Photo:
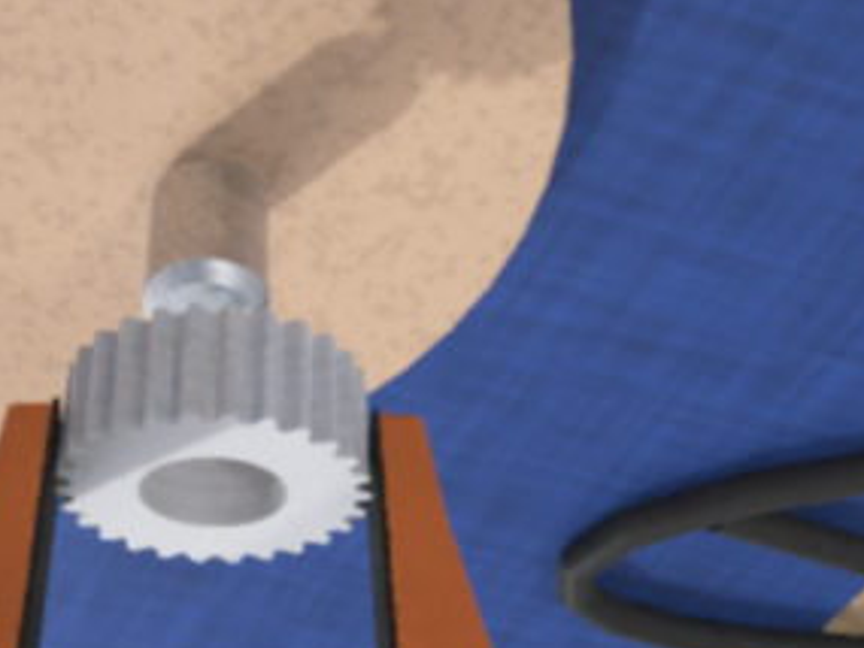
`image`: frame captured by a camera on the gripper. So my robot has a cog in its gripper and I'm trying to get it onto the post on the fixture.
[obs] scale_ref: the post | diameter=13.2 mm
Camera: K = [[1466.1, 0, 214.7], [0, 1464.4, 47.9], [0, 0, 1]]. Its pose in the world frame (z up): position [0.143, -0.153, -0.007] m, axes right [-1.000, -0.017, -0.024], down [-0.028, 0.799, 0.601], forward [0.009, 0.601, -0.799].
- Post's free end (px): (205, 315)
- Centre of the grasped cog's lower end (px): (216, 386)
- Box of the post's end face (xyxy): [157, 282, 252, 348]
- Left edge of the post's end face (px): (157, 314)
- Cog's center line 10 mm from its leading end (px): (213, 484)
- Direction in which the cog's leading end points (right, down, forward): [0.03, -0.73, 0.69]
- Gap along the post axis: 11.9 mm
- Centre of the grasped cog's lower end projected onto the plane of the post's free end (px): (219, 294)
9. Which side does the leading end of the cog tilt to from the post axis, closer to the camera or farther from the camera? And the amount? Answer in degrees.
10° closer
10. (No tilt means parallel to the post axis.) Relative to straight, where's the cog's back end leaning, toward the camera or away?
It's leaning away from the camera.
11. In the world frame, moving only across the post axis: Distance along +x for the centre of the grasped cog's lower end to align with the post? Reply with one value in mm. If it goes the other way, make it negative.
1.3
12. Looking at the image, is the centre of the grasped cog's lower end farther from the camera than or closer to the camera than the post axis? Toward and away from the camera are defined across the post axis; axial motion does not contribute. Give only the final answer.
Closer
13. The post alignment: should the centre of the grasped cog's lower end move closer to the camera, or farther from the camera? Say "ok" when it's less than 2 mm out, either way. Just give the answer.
Farther
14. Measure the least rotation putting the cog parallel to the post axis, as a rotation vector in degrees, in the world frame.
[10, 0, 0]
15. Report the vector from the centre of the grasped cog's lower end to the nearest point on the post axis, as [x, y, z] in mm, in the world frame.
[1.3, 3.2, 0.0]
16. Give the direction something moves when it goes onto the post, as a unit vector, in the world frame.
[0.00, 0.00, -1.00]
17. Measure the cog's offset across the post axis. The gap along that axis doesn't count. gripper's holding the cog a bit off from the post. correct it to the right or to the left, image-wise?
to the left
